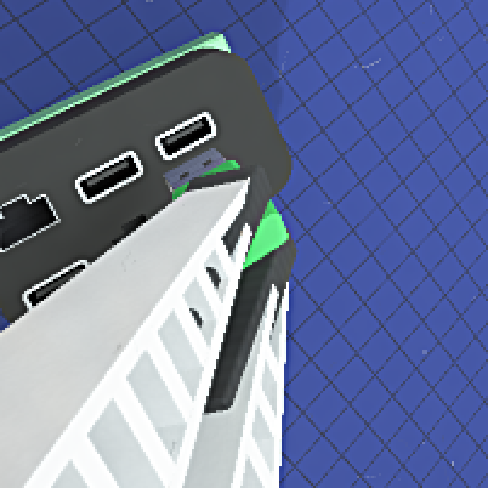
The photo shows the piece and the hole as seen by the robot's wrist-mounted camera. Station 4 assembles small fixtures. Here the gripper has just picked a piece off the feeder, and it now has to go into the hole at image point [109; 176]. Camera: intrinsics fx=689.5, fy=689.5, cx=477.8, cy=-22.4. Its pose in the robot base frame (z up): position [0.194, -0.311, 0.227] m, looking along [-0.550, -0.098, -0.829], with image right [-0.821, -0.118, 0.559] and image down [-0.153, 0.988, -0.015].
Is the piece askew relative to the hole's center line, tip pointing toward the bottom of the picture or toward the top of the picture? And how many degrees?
9° up

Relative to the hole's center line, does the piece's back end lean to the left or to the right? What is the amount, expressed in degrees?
4° right

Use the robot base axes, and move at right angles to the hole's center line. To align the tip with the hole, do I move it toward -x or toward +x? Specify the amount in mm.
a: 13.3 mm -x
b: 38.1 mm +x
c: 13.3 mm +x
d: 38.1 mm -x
c

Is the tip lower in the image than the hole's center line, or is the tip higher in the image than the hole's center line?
Higher

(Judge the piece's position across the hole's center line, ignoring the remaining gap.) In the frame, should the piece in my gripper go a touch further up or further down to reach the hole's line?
down

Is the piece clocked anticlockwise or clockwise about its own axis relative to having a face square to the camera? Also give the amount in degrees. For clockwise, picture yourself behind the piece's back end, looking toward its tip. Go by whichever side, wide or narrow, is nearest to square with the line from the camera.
11° clockwise

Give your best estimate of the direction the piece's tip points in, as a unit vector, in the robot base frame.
[0.09, -0.15, -0.98]

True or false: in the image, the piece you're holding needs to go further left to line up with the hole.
True

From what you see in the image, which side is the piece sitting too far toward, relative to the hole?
The right

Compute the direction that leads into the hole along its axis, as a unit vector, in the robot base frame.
[0.00, 0.00, -1.00]

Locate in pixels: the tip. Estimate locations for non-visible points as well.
(192,168)

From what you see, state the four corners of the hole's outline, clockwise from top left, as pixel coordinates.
(78,182), (131,154), (140,171), (87,200)

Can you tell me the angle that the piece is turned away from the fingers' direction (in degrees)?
37

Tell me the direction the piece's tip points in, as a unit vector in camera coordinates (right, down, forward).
[-0.61, -0.14, 0.78]

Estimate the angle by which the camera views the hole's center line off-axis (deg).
15

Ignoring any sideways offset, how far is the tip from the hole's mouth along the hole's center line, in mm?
Unclear when looking along the axis: roughly 18 to 40 mm. A look from the side would settle it.

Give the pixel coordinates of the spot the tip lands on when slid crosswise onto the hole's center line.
(123,202)

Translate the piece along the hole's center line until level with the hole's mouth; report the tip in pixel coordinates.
(171,147)
